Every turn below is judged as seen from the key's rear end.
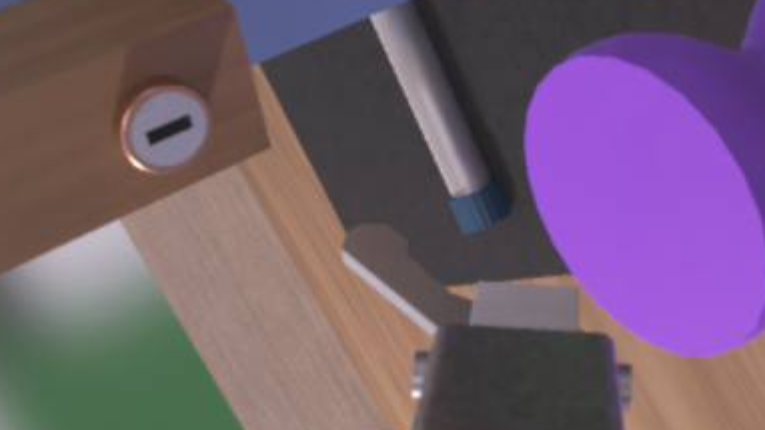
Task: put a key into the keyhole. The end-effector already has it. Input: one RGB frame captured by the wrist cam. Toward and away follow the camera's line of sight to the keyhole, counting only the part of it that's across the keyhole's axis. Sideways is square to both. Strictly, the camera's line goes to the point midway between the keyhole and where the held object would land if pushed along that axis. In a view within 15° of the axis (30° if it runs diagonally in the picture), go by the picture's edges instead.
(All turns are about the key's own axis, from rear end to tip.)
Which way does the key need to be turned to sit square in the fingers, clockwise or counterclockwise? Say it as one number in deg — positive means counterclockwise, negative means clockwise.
-8
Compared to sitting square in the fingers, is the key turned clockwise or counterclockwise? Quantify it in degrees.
Counterclockwise, 8°
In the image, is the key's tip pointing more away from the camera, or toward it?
Away
